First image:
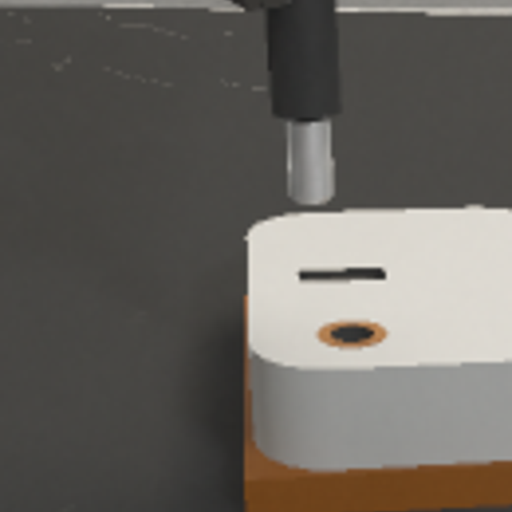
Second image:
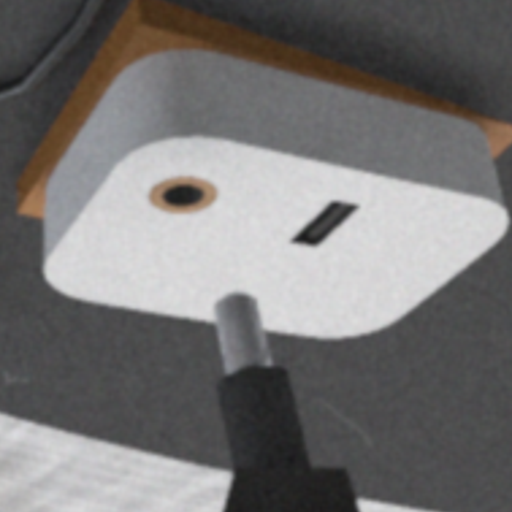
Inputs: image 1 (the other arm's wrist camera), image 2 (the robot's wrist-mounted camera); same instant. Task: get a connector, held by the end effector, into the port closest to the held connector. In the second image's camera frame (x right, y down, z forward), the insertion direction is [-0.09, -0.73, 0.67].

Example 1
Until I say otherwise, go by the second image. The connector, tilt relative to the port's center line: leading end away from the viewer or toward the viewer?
toward
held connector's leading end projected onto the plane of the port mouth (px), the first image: (317, 324)
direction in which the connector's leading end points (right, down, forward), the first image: [0.02, 0.94, 0.34]
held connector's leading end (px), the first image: (312, 201)
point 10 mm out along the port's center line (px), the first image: (350, 261)
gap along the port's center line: 16.8 mm
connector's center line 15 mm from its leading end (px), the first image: (305, 80)
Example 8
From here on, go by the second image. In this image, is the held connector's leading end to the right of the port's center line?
yes
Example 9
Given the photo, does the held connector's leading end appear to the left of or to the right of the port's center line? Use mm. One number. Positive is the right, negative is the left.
5.4
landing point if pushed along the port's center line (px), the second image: (223, 184)
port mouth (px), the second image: (183, 195)
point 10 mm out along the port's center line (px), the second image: (187, 261)
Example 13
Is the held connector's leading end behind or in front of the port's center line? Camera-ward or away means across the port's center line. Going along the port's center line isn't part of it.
in front
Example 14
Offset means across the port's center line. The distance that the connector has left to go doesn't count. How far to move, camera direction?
2.0 mm away from the camera.
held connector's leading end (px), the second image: (233, 298)
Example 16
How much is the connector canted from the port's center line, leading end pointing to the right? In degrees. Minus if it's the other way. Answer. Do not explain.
-7
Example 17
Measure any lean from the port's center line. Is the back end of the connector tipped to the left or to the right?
right
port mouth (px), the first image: (351, 334)
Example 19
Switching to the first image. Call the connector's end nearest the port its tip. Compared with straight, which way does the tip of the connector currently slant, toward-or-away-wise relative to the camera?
Toward the camera
